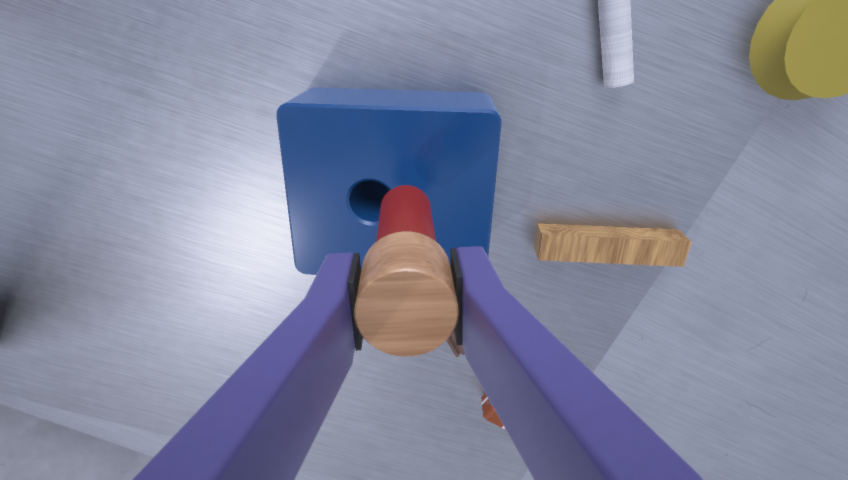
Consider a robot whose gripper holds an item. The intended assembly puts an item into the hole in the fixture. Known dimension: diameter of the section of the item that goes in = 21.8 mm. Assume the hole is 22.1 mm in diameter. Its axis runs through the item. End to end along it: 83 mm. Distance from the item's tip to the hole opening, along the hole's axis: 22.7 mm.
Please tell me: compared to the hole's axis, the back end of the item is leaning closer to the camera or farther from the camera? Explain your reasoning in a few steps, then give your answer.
If it were straight, the item would be seen about 24° from end-on
It's seen about 20° from end-on
Its back end leans 24 - 20 = 4° closer to the camera, so its tip points farther from the camera
Answer: closer

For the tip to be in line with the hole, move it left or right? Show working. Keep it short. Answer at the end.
Tip at x=405, y=209, hole at x=370, y=202
Gap along the axis ≈ 22.7 mm
Pushed straight in, it lands at x=409, y=190
Its miss has a component of 33.5 px right
Scale that way ≈ 2.07 px/mm
Offset = 33.5 / 2.07 = 16.2 mm
Answer: left

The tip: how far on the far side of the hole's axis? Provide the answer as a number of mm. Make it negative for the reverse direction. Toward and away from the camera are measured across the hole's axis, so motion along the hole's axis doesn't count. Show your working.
Tip at x=405, y=209, hole at x=370, y=202
Gap along the axis ≈ 22.7 mm
Pushed straight in, it lands at x=409, y=190
Its miss has a component of 23.0 px closer to the camera
Scale that way ≈ 1.91 px/mm
Offset = 23.0 / 1.91 = 12.0 mm
Answer: -12.0

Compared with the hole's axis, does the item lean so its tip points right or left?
left

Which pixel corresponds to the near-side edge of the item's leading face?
x=413, y=186

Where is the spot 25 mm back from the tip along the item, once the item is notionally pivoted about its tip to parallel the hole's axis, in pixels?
x=400, y=234

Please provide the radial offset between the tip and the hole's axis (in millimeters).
20.2
